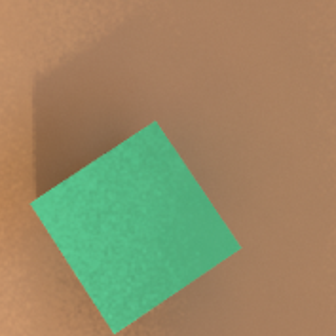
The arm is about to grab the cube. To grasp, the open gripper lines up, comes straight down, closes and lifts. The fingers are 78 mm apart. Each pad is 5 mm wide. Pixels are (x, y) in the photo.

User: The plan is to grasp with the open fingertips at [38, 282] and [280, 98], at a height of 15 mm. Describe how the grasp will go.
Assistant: It's held firmly, and lifts cleanly.
